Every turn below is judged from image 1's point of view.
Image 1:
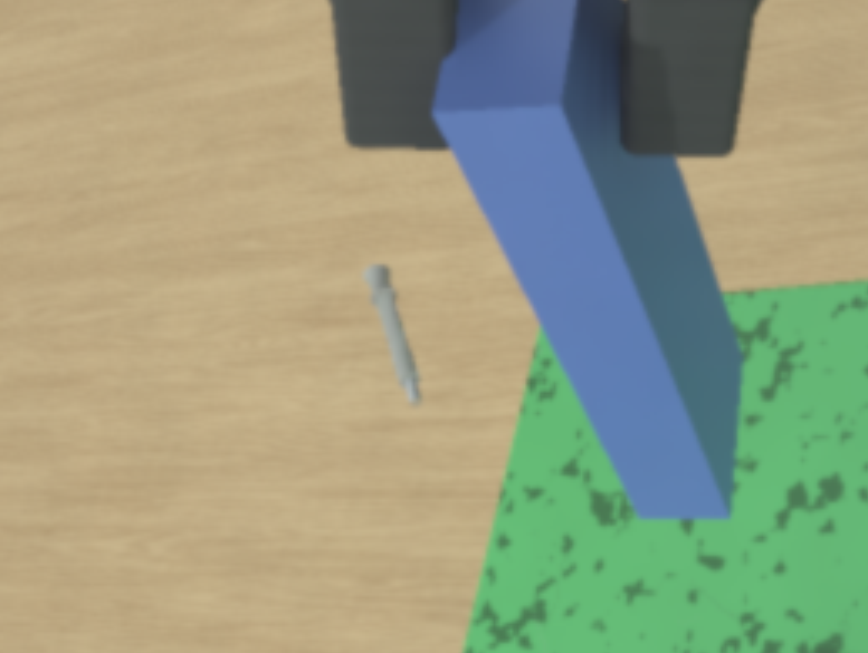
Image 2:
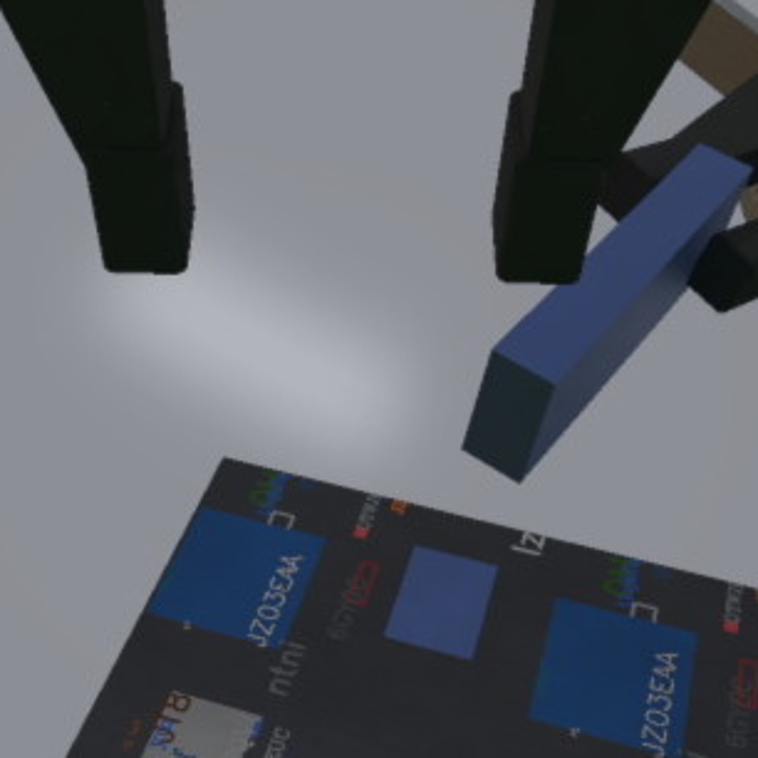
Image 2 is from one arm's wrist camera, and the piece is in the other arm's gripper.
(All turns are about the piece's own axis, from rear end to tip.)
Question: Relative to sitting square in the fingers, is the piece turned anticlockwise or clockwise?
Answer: Clockwise

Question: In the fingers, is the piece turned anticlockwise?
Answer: No
